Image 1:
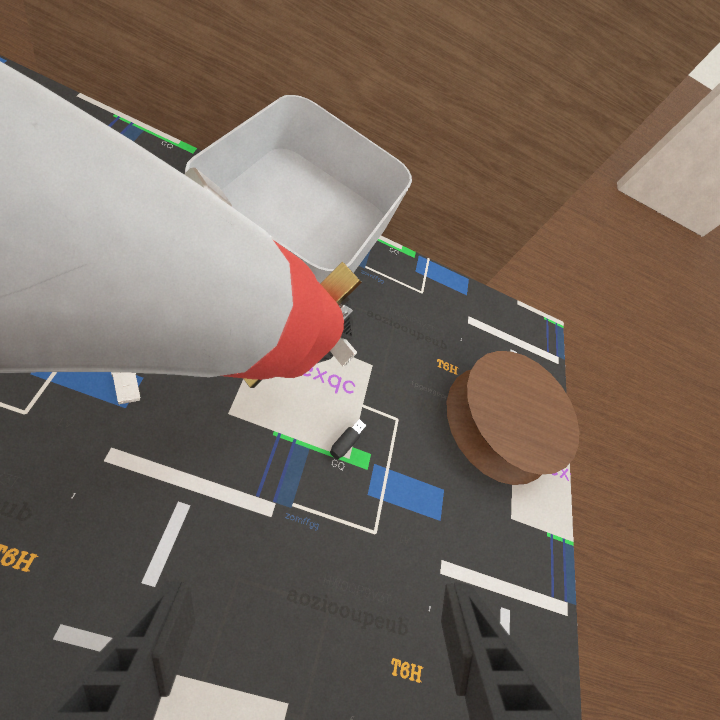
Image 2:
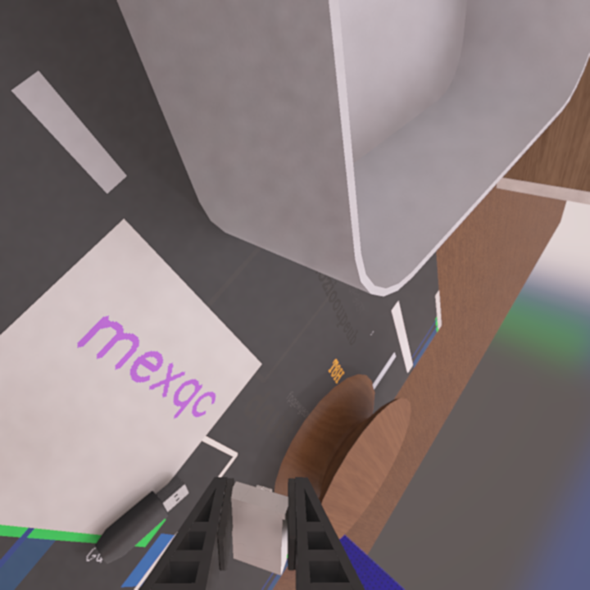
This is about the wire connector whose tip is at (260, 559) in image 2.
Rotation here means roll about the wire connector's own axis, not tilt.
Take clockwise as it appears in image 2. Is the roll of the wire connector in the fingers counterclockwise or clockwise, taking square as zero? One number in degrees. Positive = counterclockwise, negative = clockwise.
-19
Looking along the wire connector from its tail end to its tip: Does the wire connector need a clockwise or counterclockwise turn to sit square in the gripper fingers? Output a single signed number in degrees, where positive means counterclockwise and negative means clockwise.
19
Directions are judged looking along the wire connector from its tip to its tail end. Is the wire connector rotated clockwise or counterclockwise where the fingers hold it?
counterclockwise
